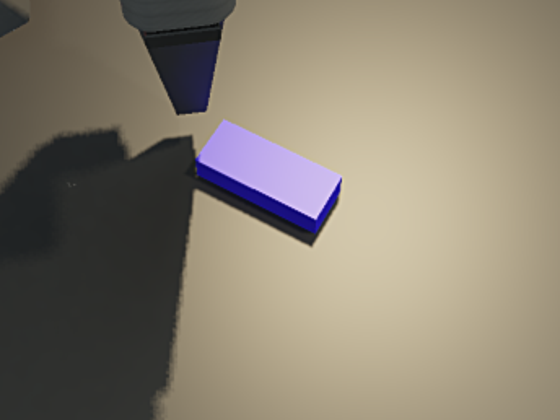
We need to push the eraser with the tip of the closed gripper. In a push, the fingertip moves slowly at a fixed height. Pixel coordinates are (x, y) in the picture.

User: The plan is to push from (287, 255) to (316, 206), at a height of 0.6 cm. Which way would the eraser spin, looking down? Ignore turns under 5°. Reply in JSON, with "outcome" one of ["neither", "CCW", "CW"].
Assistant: {"outcome": "CCW"}
